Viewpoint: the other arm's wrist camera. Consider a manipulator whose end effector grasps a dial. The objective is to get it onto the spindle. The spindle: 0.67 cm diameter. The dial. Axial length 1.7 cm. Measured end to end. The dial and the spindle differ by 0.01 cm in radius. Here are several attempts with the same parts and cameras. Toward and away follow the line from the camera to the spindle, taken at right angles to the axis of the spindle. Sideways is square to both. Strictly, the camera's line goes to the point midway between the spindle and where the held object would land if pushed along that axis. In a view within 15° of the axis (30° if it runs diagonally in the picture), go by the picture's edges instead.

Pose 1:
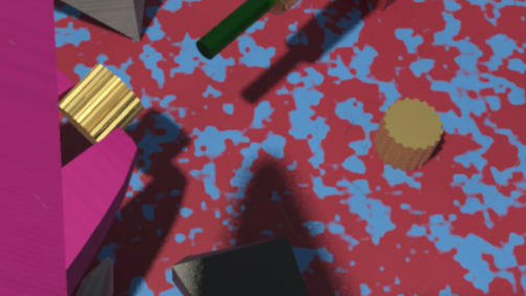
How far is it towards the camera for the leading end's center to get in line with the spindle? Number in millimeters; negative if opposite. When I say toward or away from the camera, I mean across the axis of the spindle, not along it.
9.8
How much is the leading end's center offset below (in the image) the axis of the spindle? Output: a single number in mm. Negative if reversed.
-7.3
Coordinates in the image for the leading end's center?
(120, 86)
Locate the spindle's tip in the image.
(204, 50)
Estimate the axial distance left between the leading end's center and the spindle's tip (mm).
23.1 mm

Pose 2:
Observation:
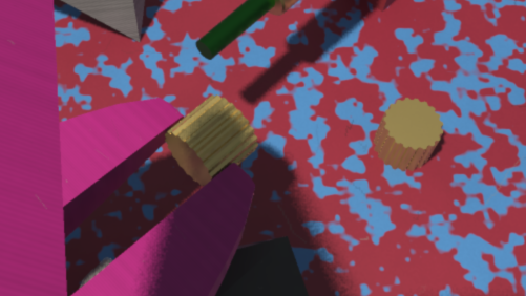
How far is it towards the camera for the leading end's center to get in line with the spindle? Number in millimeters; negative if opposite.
-7.8
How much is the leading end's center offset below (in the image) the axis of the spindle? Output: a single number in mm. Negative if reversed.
20.4
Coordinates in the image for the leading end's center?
(233, 122)
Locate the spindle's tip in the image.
(204, 50)
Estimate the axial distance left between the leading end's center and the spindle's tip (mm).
10.9 mm

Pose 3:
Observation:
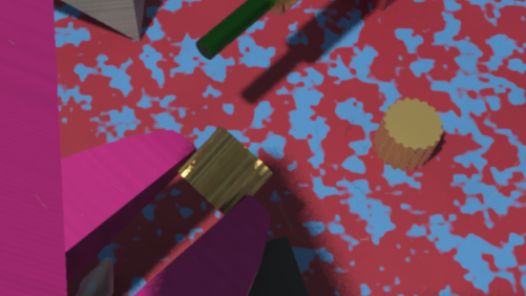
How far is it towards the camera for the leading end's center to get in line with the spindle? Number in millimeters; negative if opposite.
-9.6
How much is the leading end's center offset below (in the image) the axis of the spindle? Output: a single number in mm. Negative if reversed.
28.0
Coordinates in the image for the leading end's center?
(246, 149)
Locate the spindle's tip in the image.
(204, 50)
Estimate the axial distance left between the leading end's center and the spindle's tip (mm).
14.0 mm

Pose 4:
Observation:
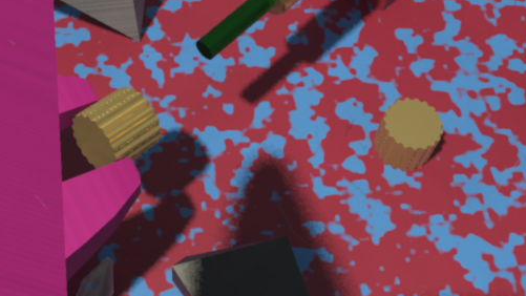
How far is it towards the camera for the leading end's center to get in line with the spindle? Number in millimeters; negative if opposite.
6.1
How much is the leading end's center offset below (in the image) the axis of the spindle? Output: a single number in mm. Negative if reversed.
2.2
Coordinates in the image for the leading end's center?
(138, 115)
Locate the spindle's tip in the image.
(204, 50)
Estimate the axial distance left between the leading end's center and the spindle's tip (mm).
25.7 mm

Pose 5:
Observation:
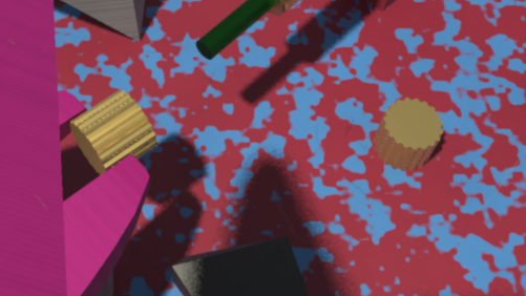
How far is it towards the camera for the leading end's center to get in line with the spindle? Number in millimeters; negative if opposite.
3.5
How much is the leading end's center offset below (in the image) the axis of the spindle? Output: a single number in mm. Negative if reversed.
2.6
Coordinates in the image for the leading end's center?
(137, 118)
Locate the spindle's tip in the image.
(204, 50)
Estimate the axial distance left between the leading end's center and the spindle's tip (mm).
27.2 mm

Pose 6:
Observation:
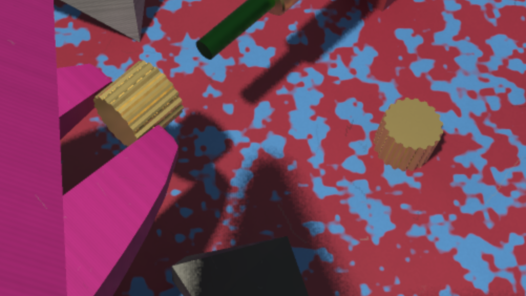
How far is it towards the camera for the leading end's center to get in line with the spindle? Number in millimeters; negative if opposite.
0.0
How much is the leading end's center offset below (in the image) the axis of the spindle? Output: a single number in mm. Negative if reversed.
0.0
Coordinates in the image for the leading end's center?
(160, 87)
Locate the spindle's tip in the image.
(204, 50)
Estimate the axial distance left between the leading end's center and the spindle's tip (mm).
17.4 mm

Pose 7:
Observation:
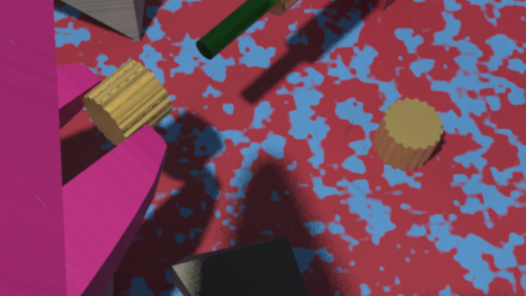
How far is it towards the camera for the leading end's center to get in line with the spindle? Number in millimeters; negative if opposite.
0.5
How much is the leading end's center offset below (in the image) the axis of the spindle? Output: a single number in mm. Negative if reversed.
-2.0
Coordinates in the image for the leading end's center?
(149, 86)
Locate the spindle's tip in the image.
(204, 50)
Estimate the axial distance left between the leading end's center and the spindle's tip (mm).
19.5 mm
